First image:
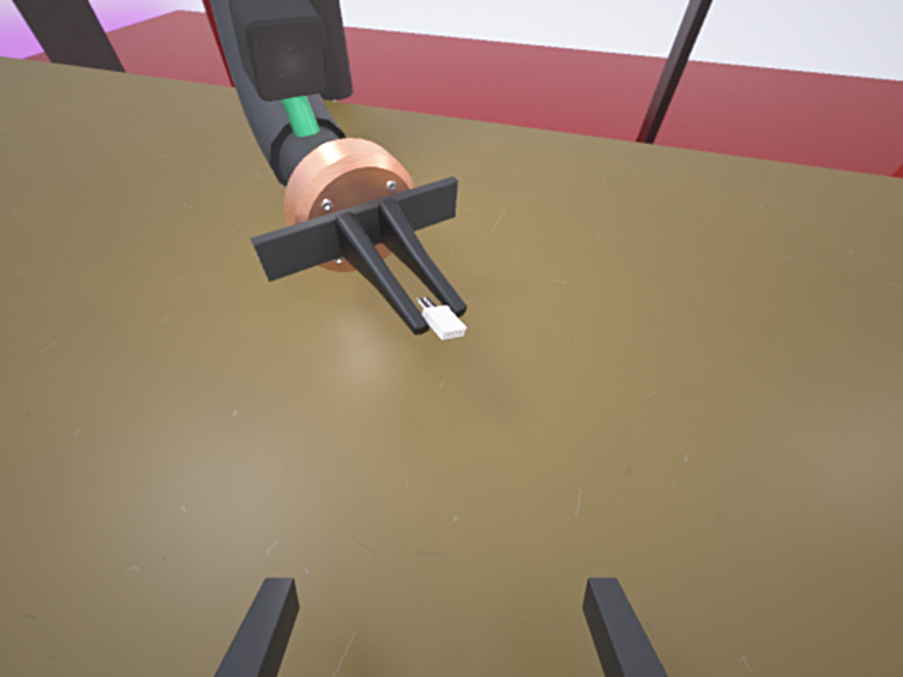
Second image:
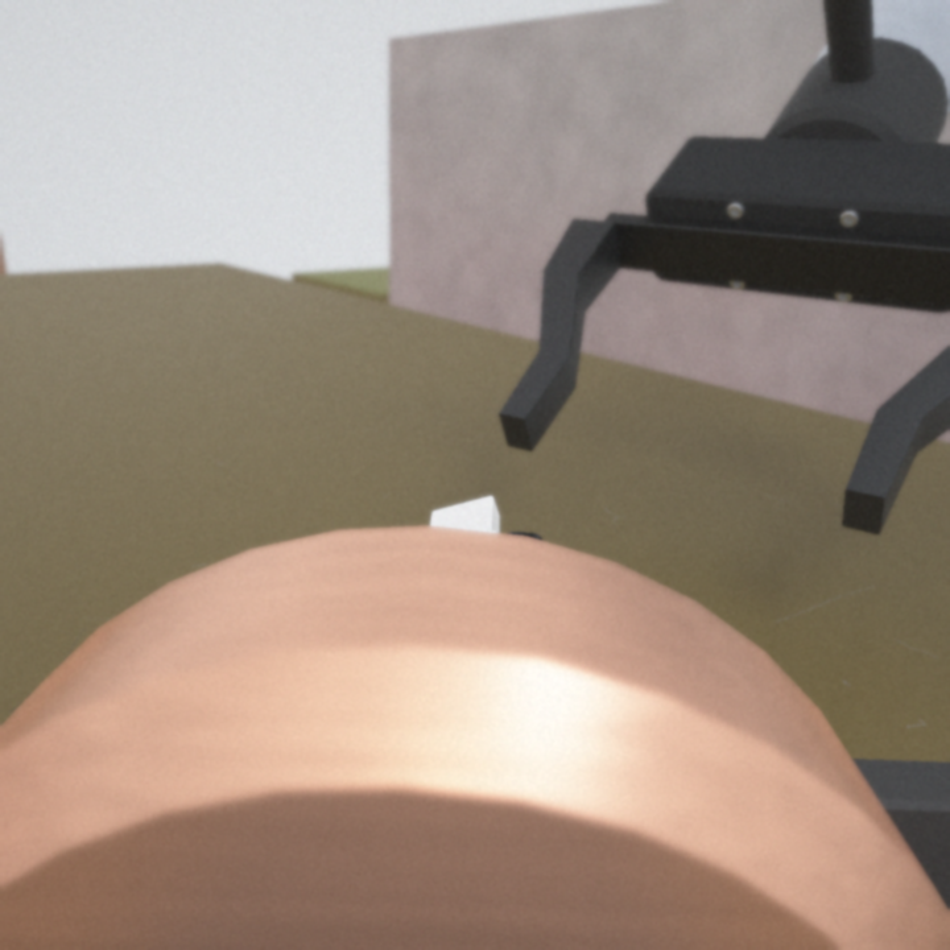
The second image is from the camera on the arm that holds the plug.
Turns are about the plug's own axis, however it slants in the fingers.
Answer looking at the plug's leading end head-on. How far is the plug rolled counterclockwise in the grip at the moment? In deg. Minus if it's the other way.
-19

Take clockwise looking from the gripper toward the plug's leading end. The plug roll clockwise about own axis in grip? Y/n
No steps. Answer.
No

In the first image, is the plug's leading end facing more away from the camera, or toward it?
Toward

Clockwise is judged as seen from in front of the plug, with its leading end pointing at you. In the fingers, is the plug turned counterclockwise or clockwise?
Clockwise

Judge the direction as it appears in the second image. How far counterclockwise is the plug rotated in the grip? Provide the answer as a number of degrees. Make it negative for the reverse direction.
19
